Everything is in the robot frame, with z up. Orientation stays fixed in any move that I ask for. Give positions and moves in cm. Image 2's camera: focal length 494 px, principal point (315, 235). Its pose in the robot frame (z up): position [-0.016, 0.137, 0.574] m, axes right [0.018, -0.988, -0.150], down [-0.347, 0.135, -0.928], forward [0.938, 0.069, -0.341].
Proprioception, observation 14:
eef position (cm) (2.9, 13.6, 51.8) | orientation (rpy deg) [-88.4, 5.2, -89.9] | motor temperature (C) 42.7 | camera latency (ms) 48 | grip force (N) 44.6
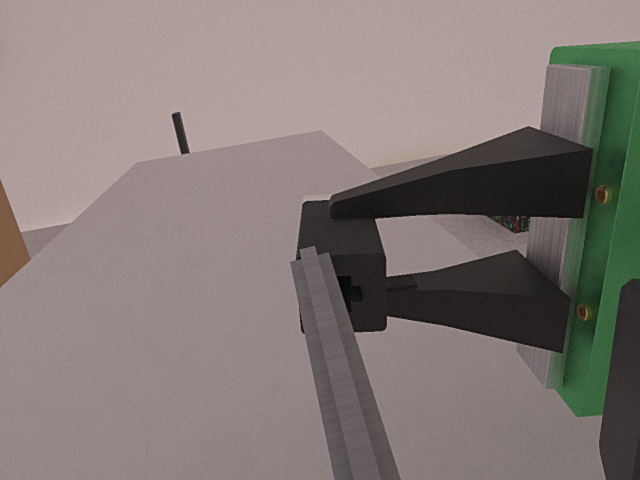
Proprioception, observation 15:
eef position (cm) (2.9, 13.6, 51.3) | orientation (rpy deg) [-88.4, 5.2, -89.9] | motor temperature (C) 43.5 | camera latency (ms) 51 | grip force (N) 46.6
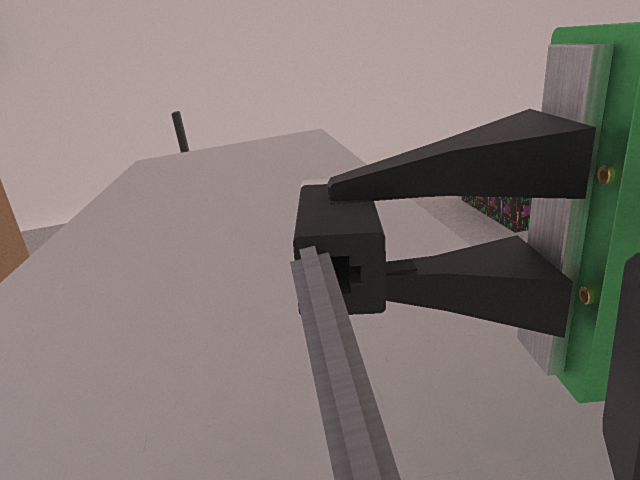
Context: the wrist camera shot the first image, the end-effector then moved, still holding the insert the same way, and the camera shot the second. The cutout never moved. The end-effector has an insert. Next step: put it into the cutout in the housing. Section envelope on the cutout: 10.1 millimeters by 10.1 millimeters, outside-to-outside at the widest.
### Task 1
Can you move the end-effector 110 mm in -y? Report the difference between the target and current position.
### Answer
(0.0, -11.0, 0.0)

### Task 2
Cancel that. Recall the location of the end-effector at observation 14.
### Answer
(2.9, 13.6, 51.8)

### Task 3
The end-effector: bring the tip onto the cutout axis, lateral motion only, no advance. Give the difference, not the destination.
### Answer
(0.0, -0.6, -0.5)
